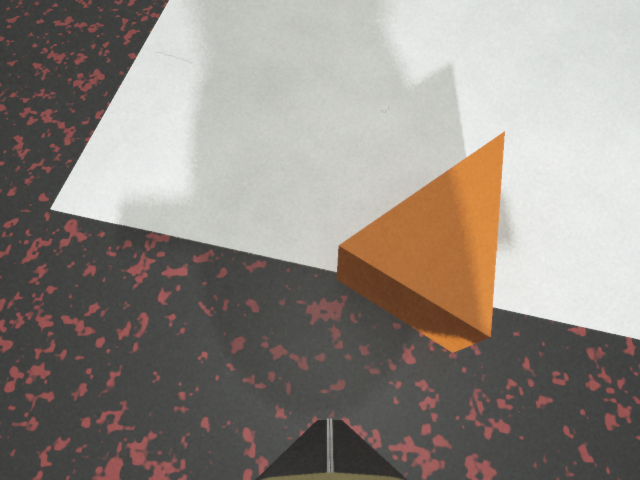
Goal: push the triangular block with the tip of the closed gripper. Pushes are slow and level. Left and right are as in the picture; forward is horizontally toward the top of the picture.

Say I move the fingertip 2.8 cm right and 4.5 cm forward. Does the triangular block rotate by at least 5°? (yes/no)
no

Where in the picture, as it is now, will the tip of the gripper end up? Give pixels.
(417, 270)
